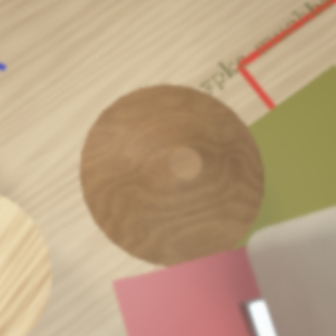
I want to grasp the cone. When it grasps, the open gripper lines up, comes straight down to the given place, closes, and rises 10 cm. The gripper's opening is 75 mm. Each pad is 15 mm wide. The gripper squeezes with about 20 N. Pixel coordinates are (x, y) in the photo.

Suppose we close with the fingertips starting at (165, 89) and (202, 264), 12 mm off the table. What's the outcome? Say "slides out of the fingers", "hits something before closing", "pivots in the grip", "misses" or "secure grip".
slides out of the fingers
